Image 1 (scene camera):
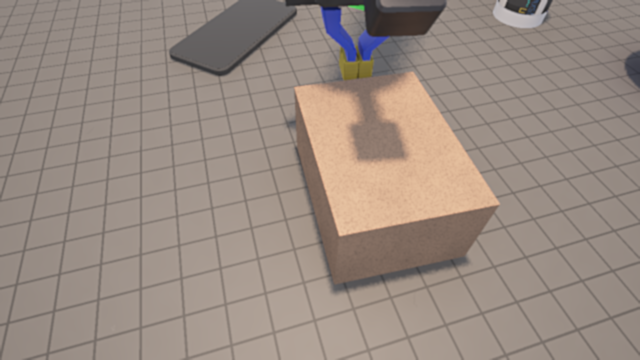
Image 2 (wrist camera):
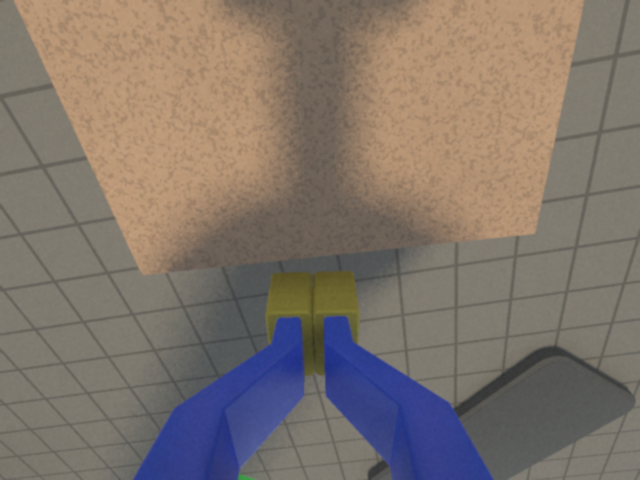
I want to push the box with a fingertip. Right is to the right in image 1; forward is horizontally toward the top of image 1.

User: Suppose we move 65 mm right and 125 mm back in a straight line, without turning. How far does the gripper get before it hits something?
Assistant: About 10 mm
